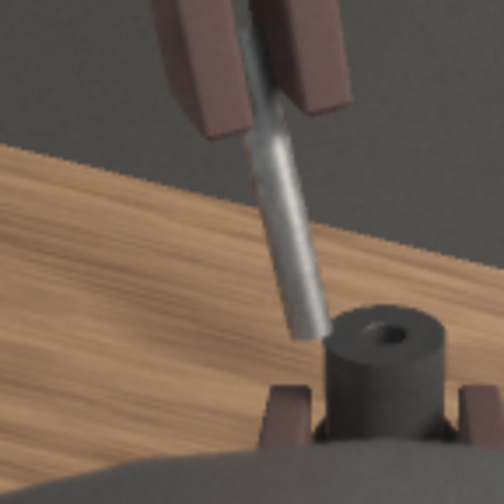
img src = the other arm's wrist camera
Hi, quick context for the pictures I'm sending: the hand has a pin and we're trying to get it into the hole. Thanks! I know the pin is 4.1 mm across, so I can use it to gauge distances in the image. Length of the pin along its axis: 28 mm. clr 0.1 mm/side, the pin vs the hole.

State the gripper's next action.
Swing the pin's back end 11.1 degrees right and 13.4 degrees closer to the camera, pivoting on its tip. Shift the pin 7.2 mm right and 9.7 mm farther from the camera. Then push it straight in.
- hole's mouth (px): x=384, y=333
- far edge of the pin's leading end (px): x=313, y=328
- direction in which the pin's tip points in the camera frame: [0.20, 0.91, 0.36]
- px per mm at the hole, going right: 9.6
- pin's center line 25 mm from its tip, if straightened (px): x=301, y=67
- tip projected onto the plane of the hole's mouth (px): x=313, y=383
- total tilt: 17.3 degrees
